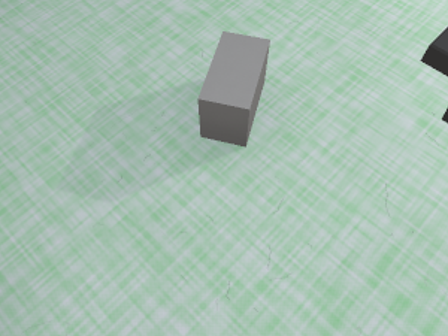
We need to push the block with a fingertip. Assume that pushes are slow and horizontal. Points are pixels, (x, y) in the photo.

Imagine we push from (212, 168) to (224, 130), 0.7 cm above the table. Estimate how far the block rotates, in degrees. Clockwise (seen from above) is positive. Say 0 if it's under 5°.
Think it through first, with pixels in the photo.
In the photo, it goes mostly up.
The center of mass is at (234, 89). Projected to the push's height, it's at (234, 101).
The push's line passes through the center of mass.
Pushing up, through the center of mass, slides it with almost no turn.
Answer: 0
